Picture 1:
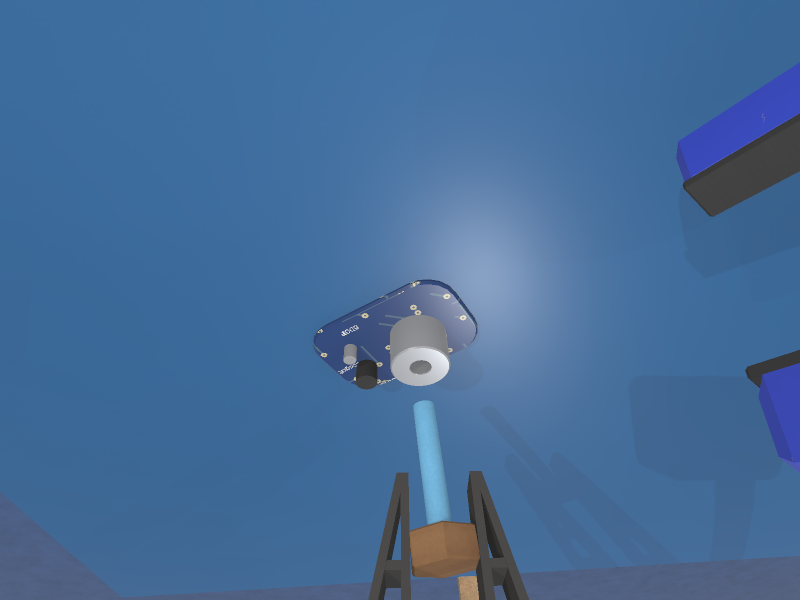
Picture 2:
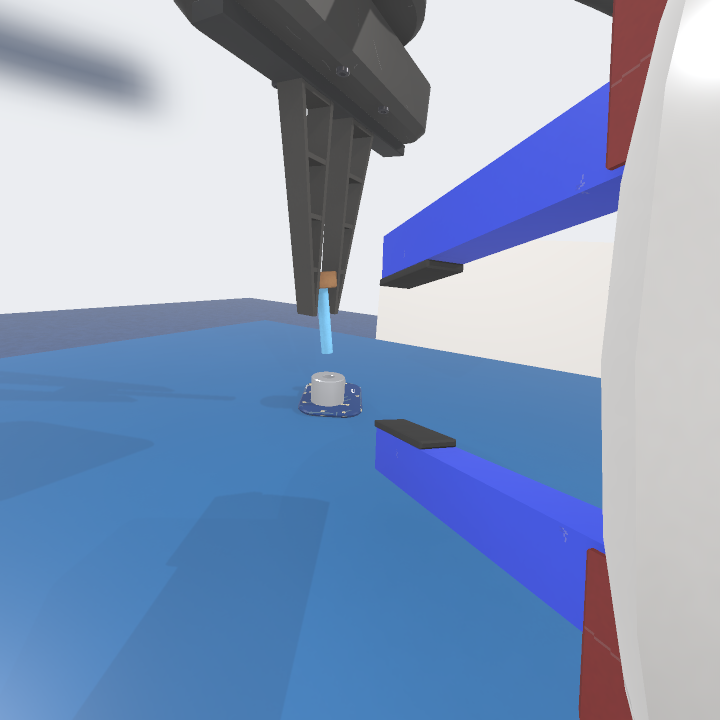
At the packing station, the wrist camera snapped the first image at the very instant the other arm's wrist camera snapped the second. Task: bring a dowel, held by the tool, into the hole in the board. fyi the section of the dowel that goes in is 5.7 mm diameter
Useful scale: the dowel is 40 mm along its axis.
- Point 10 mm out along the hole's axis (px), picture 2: [329, 357]
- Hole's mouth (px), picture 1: [420, 367]
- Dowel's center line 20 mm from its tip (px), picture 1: [433, 478]
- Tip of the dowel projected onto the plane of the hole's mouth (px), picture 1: [420, 370]
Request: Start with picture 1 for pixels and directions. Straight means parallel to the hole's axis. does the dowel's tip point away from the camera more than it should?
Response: no
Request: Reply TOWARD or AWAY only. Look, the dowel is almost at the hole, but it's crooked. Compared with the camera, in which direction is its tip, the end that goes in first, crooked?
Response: TOWARD
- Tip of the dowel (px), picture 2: [327, 352]
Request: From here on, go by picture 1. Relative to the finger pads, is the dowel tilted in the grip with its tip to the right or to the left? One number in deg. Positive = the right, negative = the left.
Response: -5
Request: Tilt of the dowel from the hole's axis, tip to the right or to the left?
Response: Left
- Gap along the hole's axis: 12.3 mm
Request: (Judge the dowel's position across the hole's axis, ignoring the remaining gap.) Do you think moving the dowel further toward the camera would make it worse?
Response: No
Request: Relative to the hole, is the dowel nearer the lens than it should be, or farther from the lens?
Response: Farther
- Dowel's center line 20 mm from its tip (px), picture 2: [324, 313]
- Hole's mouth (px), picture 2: [328, 376]
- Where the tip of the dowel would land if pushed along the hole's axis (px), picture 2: [326, 375]
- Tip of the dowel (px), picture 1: [423, 405]
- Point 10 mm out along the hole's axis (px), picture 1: [422, 395]
